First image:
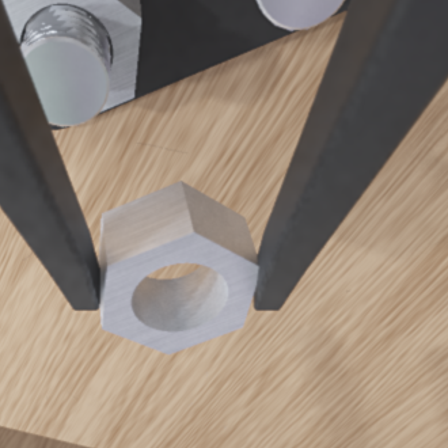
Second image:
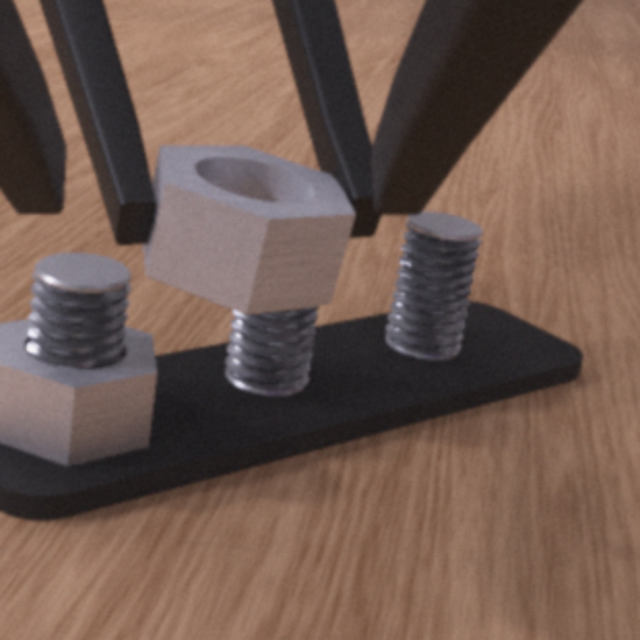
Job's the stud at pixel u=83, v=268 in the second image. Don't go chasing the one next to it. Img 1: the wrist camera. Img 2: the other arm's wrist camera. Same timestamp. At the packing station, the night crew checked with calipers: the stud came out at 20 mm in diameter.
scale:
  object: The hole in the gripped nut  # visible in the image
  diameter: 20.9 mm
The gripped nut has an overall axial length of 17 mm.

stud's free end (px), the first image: [62, 85]
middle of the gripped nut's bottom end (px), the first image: [169, 246]
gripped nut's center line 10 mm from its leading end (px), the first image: [175, 276]
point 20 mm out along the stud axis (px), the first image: [57, 132]
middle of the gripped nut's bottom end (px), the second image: [233, 268]
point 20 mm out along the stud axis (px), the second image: [92, 172]
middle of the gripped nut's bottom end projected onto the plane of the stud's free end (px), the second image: [224, 338]
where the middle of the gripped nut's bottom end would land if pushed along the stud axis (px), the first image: [165, 212]
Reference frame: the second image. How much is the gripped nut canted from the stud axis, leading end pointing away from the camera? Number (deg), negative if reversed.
2.9
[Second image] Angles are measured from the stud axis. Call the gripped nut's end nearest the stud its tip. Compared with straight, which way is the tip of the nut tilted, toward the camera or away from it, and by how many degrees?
Away from the camera, 2.9°
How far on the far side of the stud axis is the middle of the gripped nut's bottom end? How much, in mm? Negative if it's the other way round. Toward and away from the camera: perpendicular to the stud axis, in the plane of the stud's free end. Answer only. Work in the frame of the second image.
-27
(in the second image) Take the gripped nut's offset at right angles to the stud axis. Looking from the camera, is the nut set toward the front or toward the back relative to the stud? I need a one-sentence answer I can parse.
It is set toward the front.
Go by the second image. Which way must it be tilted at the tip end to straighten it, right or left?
right
